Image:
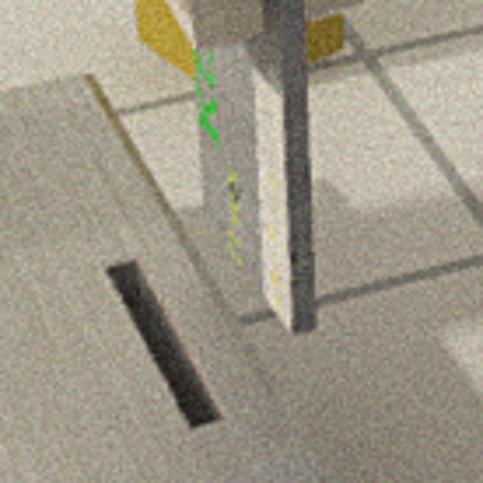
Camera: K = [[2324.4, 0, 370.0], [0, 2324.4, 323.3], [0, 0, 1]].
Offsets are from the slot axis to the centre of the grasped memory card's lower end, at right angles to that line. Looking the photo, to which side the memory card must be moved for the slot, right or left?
Left
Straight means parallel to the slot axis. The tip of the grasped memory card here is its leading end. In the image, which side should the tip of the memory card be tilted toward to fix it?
Right
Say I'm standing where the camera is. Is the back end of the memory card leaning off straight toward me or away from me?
Away
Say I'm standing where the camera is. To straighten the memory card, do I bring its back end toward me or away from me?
Toward
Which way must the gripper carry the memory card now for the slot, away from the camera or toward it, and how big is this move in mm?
Toward the camera, 3 mm.
